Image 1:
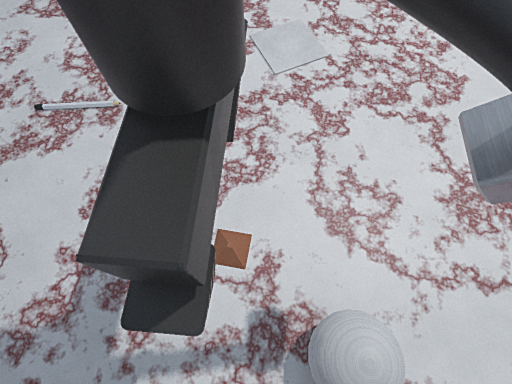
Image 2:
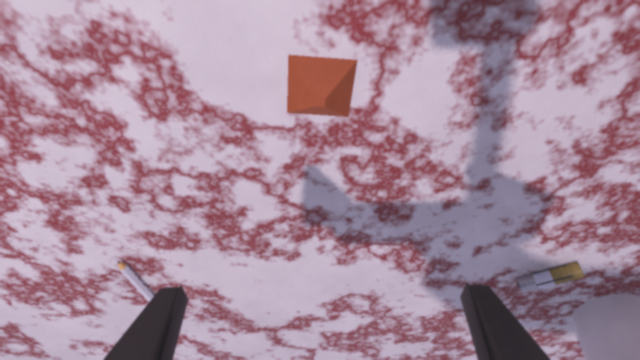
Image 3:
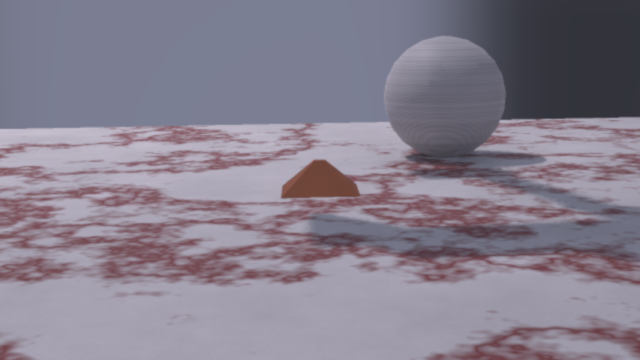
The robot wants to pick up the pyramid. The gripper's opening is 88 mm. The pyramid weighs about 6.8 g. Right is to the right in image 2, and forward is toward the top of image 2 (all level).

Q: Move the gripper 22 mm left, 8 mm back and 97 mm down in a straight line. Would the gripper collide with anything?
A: No
